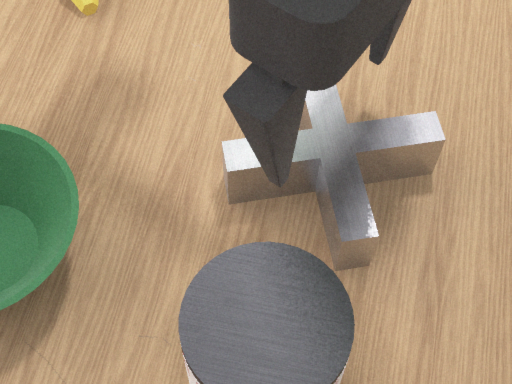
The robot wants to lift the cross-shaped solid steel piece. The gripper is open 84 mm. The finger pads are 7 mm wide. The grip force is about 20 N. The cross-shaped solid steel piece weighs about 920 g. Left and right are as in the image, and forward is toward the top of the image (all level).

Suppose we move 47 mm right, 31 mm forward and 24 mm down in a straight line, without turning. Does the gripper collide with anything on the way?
Yes
